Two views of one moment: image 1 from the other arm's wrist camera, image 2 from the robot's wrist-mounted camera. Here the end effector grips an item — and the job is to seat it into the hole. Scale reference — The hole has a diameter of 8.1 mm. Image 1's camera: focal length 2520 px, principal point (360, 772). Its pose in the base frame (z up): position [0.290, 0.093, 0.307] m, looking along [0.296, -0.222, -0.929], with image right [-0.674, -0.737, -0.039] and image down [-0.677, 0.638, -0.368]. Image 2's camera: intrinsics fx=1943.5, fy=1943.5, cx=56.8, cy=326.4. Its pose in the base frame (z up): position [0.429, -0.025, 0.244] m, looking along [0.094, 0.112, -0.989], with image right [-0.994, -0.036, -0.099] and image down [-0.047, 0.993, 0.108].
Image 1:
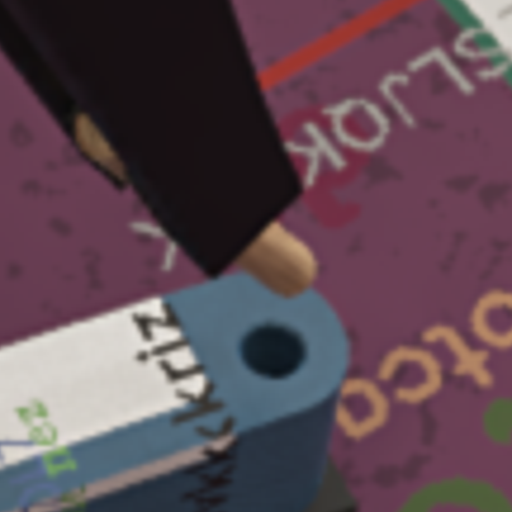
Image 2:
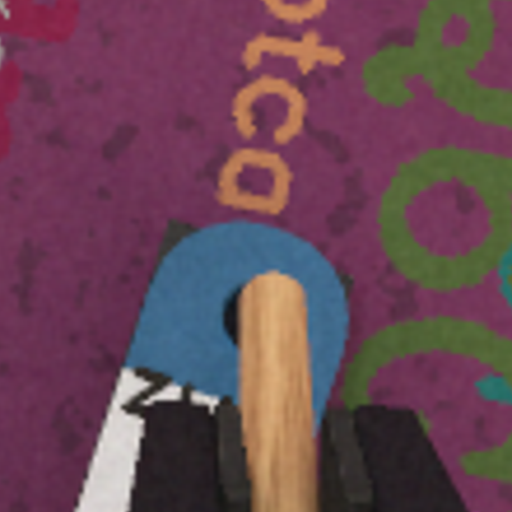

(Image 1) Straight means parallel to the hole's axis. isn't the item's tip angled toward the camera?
no

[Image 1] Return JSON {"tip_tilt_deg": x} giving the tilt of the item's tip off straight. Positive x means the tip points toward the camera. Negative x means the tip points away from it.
{"tip_tilt_deg": -26}

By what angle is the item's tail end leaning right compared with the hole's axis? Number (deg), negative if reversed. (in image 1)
-22

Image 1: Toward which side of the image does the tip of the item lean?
Right

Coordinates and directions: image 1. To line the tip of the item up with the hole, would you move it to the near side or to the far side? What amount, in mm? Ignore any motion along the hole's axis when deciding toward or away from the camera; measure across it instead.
1 mm to the near side

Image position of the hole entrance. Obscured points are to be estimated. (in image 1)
(272, 349)

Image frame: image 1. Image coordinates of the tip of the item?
(291, 272)

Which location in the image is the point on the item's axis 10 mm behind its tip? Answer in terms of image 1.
(263, 250)

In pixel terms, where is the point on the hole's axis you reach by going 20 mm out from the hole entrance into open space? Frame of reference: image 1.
(290, 249)

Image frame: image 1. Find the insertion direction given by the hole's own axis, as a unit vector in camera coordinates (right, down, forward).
[-0.13, 0.45, 0.89]

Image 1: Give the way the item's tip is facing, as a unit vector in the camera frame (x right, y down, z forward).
[0.30, 0.07, 0.95]

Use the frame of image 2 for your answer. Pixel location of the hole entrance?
(260, 318)

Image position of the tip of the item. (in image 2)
(272, 298)

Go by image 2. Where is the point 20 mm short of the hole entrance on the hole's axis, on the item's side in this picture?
(274, 301)

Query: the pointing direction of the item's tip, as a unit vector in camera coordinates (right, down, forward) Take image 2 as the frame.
[0.08, -0.49, 0.87]

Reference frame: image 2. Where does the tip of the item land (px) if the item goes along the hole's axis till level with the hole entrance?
(262, 311)

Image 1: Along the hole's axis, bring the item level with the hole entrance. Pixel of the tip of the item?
(278, 347)

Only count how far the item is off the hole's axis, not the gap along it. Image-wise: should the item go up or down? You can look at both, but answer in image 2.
Down

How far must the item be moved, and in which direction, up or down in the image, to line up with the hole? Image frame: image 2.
1 mm down

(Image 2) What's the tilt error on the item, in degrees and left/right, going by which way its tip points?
3° right

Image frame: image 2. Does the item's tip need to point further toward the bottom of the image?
Yes
